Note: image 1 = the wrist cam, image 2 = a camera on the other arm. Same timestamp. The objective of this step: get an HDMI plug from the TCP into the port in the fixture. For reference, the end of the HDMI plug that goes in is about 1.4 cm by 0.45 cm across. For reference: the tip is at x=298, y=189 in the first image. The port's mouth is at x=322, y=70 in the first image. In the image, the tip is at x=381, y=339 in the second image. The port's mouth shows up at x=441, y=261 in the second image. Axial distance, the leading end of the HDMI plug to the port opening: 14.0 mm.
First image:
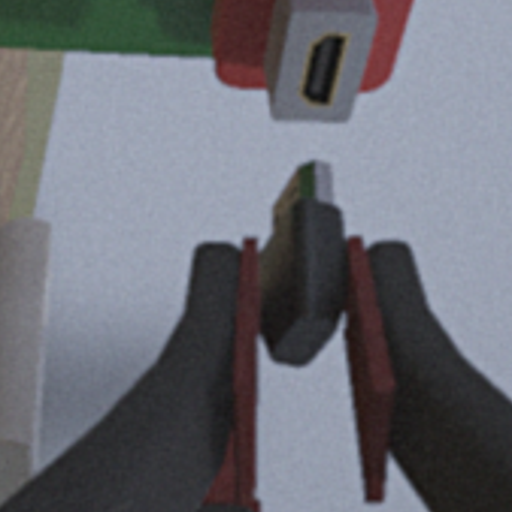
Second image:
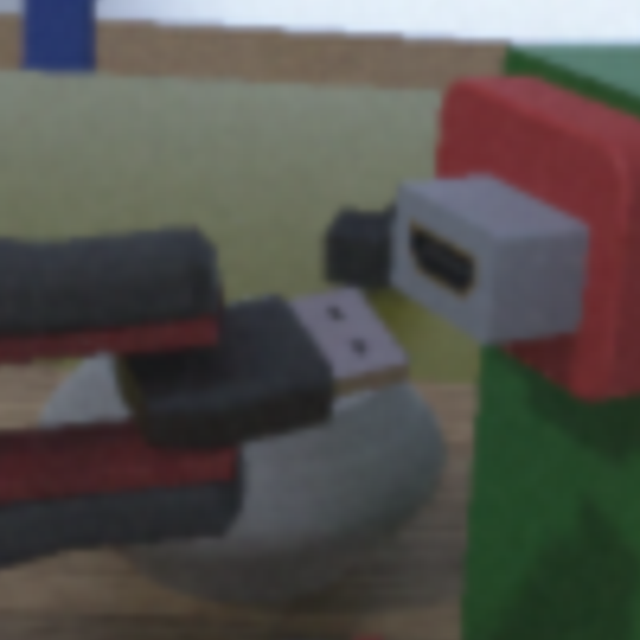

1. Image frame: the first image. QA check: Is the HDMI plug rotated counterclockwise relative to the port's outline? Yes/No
No

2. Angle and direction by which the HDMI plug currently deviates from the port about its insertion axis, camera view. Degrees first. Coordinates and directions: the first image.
15° clockwise
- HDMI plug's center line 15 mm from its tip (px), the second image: x=251, y=368
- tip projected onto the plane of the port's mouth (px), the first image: x=287, y=123
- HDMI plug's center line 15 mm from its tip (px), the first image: x=300, y=266
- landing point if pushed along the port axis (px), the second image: x=492, y=323
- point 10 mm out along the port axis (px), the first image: x=332, y=116

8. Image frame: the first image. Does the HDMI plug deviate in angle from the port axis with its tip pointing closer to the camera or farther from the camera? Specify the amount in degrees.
4 degrees farther

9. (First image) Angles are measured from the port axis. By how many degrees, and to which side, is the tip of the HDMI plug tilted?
5° to the right

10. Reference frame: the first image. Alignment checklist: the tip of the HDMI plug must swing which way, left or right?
left

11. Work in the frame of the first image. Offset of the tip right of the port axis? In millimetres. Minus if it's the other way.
-6.8

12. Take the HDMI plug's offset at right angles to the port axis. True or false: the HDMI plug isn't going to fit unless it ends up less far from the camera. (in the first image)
True
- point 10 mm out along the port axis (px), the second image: x=365, y=270
